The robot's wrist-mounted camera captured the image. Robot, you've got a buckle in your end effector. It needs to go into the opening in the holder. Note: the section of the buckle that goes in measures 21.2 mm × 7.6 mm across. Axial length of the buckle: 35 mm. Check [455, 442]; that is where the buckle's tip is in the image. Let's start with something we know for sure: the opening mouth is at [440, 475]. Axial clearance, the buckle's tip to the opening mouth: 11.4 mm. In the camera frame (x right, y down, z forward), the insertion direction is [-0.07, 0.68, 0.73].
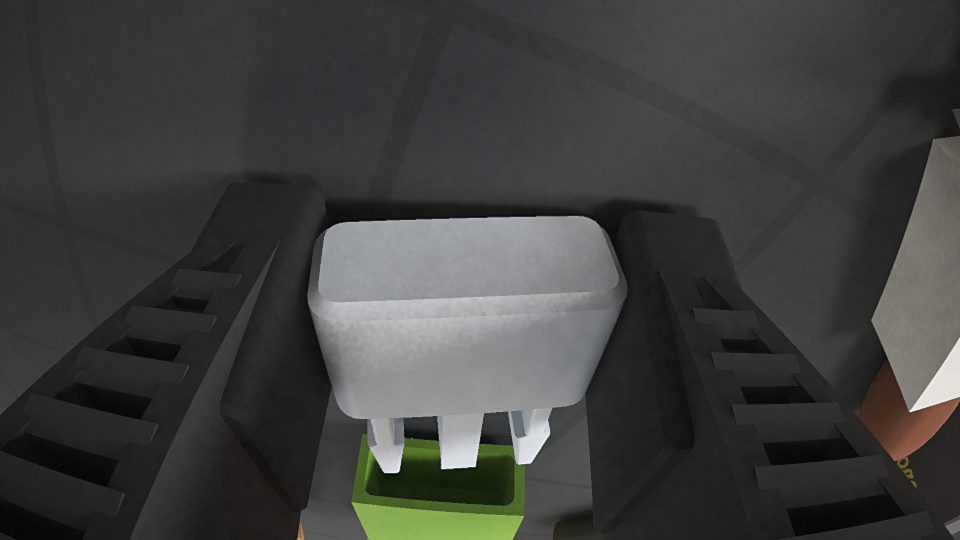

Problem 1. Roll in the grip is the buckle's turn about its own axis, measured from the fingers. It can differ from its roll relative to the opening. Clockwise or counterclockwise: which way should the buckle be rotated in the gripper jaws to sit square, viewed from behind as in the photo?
Clockwise
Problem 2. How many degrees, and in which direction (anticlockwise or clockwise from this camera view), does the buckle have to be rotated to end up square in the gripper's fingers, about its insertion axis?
9°, clockwise
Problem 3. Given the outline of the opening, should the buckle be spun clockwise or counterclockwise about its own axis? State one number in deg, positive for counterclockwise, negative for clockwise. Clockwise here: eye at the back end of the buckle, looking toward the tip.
-9
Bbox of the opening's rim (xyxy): [362, 443, 514, 506]
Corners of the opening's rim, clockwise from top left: [370, 443], [514, 454], [514, 506], [362, 494]
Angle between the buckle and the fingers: 90°
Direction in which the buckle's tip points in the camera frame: [-0.07, 0.68, 0.73]
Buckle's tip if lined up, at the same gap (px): [440, 444]
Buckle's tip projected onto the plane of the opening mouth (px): [453, 473]
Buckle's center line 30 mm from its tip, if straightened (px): [466, 292]
